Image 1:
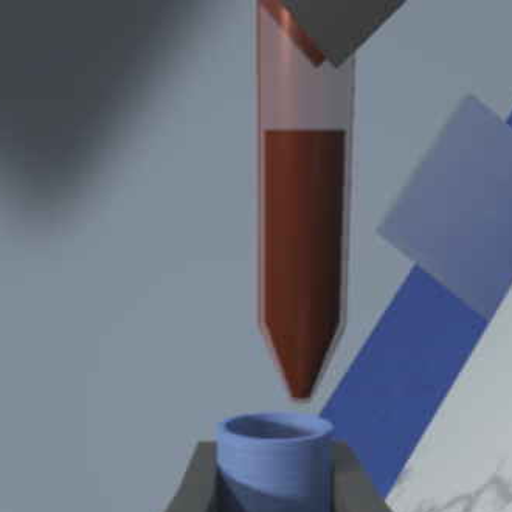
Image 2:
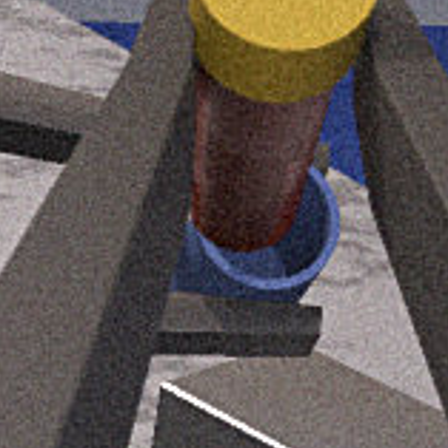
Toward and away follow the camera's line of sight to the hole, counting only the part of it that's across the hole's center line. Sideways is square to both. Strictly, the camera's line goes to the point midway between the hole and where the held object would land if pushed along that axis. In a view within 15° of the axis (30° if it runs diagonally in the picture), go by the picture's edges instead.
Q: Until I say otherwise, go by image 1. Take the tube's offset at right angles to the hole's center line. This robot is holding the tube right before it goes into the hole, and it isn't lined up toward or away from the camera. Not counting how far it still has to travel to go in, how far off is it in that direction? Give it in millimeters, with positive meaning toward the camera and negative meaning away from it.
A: +5.0 mm

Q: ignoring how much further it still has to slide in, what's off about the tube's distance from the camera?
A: it's too close

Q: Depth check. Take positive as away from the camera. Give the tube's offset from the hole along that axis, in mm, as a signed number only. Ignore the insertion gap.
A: -5.0

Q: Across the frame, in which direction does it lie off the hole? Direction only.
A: right

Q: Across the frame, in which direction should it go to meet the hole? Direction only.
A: left

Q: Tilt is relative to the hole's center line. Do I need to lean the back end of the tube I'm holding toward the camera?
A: No.

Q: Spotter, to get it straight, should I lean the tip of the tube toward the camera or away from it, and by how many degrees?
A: Toward the camera, 5°
